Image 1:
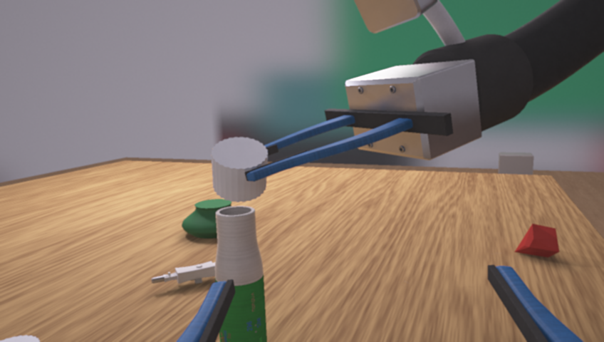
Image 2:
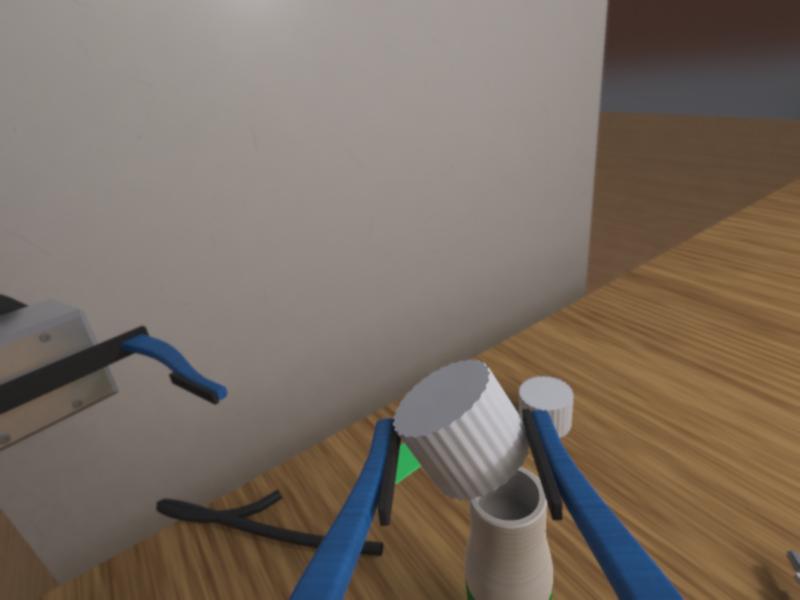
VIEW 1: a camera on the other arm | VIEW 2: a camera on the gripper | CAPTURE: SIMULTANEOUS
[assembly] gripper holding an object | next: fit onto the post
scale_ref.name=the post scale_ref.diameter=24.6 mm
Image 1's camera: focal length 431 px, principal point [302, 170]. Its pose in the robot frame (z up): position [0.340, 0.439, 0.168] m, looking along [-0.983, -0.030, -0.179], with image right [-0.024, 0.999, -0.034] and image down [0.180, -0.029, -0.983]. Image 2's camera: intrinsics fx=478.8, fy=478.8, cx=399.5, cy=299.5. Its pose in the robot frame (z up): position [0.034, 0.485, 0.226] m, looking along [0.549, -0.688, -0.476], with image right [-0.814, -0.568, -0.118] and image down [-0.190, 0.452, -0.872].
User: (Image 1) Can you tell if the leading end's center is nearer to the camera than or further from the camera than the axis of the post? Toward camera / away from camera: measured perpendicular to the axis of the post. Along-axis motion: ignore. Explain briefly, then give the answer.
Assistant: Image 1: leading end at [239, 184], post at [235, 210]
Image 2: leading end at [481, 455], post at [506, 492]
Let g be the gap along the axis, d the offset away from image 1's camera, and s the offset to the right in image 1
s ≈ 3.6 mm
In image 1 it looks 15.5 mm out along the axis: 0.97 g + 0.26 d = 15.5
In image 2 it looks -7.3 mm across the axis (right is positive): 0.97 d - 0.24 s = -7.3
Solving: g = 17.8 mm, d = -6.6 mm
=> nearer

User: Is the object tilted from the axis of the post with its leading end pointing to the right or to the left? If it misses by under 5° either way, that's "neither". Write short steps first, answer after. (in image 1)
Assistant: Leading end at [239, 184]
20 mm back along its center line: [239, 157]
If it were straight, that would be at [237, 152]
The difference has a component of 1.4 px to the right
At about 1.72 px/mm, that's 1.4 / 1.72 = 0.8 mm
Its rear end leans asin(0.8 / 20) = 2° that way, so its leading end points to the left
=> neither

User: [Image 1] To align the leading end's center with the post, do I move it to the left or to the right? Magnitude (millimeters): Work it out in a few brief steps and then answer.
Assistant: Leading end at [239, 184], post at [235, 210]
Gap along the axis ≈ 17.9 mm
Pushed straight on, it lands at [241, 213]
Its miss has a component of 5.9 px to the right
Scale that way ≈ 1.63 px/mm
Offset = 5.9 / 1.63 = 3.6 mm
=> left, 3.6 mm

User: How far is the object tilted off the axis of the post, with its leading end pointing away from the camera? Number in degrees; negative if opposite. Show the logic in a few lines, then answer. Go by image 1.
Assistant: If it were straight, the object would be seen about 78° from end-on
It's seen about 51° from end-on
Its rear end leans 78 - 51 = 27° nearer to the camera, so its leading end points further from the camera
=> 27

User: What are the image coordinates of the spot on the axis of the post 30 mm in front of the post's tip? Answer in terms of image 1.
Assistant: [232, 163]

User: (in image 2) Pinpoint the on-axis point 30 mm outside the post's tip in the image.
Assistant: [505, 421]

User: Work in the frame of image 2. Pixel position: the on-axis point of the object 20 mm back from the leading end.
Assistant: [447, 406]

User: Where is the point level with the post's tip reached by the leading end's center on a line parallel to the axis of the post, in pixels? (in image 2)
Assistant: [483, 496]

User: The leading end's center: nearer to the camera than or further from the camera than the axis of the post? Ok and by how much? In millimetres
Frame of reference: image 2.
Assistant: nearer, 1.7 mm

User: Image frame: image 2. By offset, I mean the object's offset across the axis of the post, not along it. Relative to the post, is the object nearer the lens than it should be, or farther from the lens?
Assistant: Nearer
